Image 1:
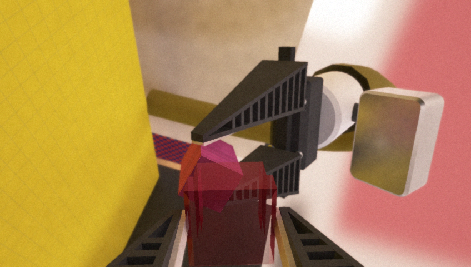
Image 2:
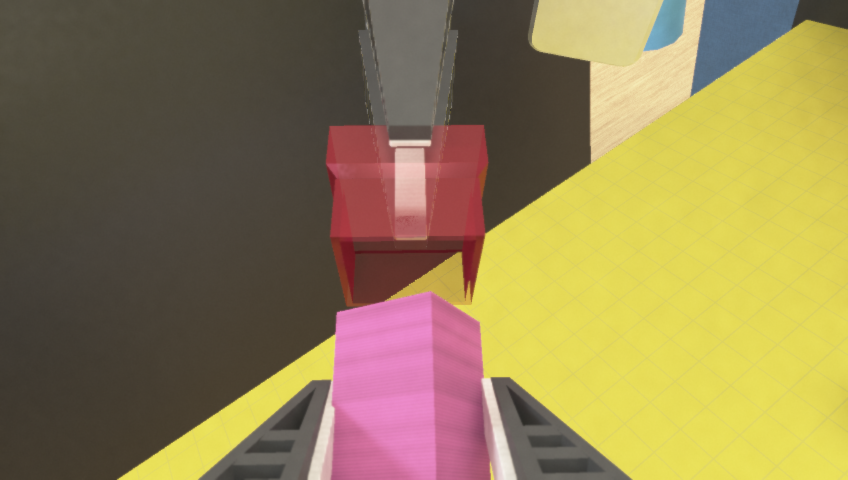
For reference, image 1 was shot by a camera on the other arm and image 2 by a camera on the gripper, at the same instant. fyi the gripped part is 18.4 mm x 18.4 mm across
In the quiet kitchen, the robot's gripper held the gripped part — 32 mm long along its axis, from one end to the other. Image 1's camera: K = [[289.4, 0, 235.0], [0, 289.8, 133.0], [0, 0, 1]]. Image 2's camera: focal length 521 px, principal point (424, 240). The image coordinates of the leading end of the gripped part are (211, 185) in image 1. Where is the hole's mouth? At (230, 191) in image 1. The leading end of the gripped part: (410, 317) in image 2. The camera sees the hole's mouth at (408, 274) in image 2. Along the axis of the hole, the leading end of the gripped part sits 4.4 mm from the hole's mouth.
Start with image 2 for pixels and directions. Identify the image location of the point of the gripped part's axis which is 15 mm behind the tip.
(411, 404)

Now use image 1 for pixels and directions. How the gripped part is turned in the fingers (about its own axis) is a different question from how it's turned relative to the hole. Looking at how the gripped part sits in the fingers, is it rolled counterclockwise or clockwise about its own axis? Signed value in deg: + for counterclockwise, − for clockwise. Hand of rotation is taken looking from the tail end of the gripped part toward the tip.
+31

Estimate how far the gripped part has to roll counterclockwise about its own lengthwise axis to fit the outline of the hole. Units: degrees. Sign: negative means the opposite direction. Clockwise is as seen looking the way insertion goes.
-31

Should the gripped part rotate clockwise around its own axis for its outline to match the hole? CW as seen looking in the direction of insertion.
Yes

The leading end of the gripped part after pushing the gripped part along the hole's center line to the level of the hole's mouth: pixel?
(210, 191)

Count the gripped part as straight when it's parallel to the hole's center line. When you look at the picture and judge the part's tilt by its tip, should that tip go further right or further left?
The tip should go further left.

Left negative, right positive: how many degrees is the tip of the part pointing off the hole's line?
7°

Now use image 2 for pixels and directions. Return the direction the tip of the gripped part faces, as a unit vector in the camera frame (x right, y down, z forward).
[-0.02, -0.89, 0.45]

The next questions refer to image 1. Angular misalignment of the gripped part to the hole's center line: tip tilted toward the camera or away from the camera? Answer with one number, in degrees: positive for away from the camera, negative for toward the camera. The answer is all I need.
-1

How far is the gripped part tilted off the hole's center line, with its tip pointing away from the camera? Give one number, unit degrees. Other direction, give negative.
-1

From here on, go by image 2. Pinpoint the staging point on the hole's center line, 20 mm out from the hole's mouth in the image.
(409, 391)

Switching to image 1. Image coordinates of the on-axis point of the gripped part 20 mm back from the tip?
(208, 163)

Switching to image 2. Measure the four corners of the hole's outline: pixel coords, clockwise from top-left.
(339, 241), (476, 240), (465, 302), (352, 303)

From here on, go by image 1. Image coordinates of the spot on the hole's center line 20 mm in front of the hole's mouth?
(229, 168)

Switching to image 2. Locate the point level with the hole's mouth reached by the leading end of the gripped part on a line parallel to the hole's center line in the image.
(410, 295)

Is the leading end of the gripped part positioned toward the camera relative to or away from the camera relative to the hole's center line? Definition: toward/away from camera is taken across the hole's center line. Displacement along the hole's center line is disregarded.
Away

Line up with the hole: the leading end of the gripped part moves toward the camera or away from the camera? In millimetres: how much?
7.4 mm toward
